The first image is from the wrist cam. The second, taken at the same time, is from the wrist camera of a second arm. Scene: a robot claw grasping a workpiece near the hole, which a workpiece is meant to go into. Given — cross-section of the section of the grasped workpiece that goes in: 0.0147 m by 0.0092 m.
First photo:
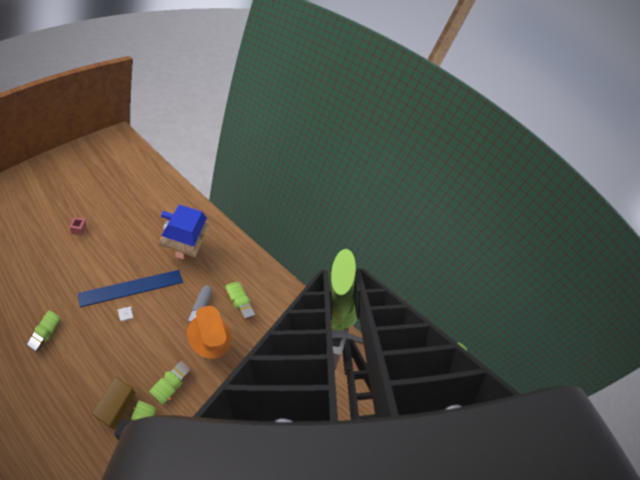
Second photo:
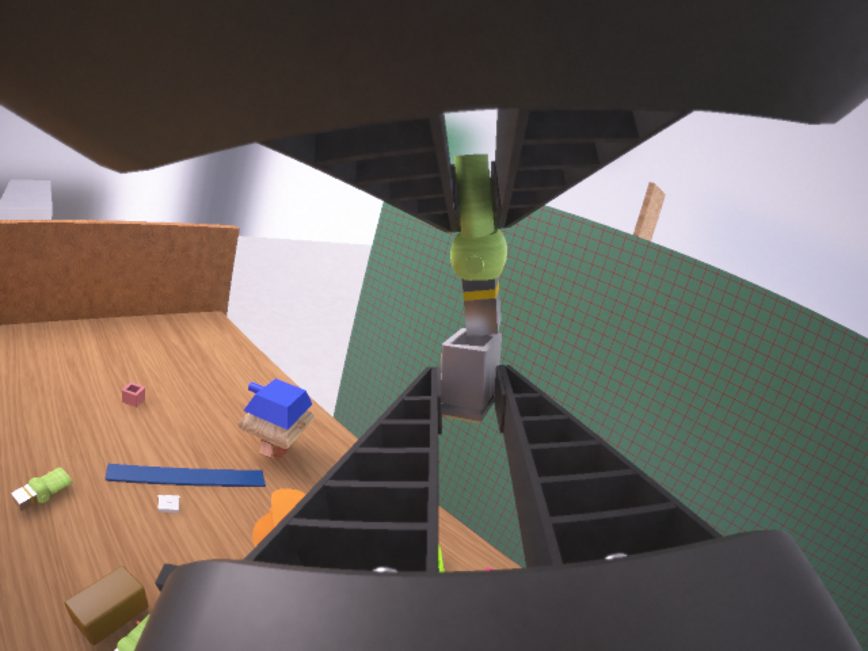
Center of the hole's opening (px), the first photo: (333, 335)
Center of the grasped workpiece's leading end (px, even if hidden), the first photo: (340, 326)
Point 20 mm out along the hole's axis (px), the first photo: (338, 316)
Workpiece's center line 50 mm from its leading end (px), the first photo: (343, 274)
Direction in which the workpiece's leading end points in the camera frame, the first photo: [0.03, 0.63, 0.77]
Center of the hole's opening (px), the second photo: (473, 338)
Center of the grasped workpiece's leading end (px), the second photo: (484, 328)
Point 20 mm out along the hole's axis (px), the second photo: (476, 274)
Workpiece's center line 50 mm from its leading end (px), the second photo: (472, 164)
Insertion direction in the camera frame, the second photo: [-0.03, 0.96, 0.28]
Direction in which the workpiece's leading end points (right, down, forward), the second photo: [0.10, 0.94, 0.34]
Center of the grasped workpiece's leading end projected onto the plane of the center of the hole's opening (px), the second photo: (484, 335)
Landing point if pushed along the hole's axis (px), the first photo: (339, 329)
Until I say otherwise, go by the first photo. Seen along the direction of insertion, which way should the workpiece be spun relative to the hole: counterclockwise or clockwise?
It should be spun clockwise.
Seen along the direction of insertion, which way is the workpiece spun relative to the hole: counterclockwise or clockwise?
It's spun counterclockwise.
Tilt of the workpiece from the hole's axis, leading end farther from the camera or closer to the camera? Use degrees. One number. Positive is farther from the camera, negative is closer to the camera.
+6.2
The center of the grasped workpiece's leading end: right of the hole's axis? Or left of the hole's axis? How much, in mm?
Right, 2.3 mm
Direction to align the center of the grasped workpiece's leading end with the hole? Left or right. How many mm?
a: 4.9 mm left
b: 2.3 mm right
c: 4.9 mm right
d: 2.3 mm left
d
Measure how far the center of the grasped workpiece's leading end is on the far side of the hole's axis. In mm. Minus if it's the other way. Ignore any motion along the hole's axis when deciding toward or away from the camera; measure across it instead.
+4.8
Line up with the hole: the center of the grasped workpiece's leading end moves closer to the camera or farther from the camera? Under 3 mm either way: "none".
Closer
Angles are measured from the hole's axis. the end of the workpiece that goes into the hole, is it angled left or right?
right
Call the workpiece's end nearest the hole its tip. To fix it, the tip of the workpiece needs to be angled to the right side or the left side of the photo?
It needs to be angled to the left side.
